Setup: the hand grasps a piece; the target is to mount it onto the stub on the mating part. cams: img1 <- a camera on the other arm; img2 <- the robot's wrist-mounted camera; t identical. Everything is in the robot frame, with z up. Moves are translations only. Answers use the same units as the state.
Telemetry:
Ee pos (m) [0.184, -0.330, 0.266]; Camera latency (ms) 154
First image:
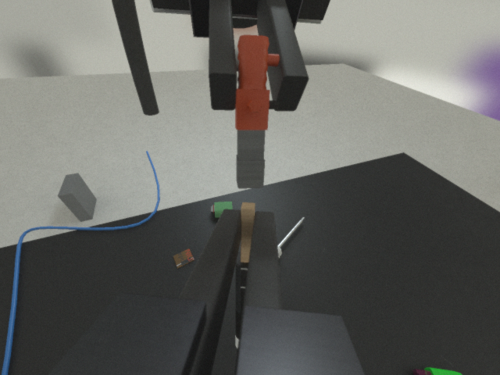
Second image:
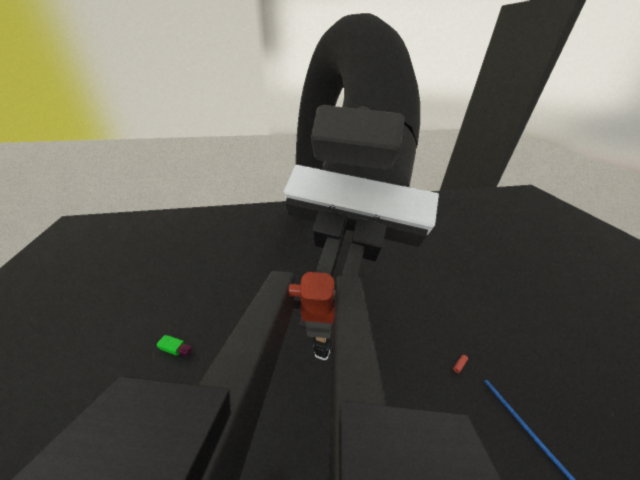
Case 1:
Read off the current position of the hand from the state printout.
[0.184, -0.330, 0.266]
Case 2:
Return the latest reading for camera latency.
154 ms
